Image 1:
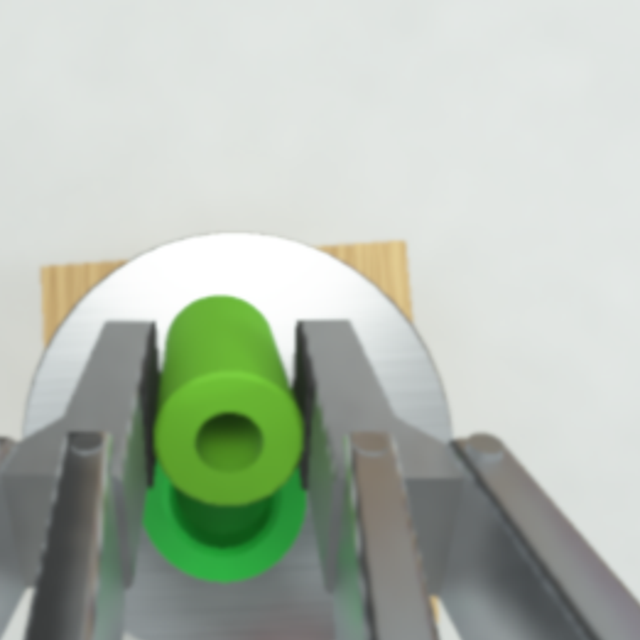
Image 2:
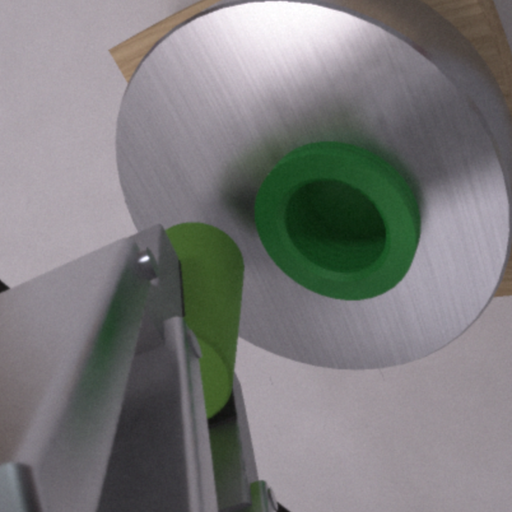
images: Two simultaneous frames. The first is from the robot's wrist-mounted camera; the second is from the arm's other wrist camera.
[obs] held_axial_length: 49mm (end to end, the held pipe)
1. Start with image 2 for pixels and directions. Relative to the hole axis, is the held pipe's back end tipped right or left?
right

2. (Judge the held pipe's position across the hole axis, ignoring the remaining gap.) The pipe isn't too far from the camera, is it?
Yes, it is.

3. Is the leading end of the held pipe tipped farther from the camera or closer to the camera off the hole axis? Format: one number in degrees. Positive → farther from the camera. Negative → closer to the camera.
+20

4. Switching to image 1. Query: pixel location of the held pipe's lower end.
x=219, y=345

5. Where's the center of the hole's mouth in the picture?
x=221, y=495

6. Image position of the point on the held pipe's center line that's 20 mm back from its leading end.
x=222, y=378

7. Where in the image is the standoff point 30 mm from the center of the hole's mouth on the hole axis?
x=220, y=516

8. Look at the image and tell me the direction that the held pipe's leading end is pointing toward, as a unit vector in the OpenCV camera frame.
[0.03, -0.34, 0.94]

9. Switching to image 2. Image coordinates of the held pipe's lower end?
x=195, y=267

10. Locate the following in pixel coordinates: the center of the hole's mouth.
x=332, y=232

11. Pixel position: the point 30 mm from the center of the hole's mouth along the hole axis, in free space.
x=289, y=308

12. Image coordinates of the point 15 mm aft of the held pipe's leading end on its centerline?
x=188, y=295

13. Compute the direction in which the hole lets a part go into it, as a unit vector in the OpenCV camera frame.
[0.55, -0.61, 0.57]

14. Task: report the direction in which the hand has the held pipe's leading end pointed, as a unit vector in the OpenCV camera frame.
[0.23, -0.51, 0.83]

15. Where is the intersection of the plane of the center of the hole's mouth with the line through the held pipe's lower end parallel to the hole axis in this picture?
x=212, y=246

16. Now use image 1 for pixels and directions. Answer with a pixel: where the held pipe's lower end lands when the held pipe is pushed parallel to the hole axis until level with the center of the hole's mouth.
x=219, y=348

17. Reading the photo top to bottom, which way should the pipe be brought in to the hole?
Toward the bottom

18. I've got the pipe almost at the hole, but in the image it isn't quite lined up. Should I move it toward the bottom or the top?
bottom
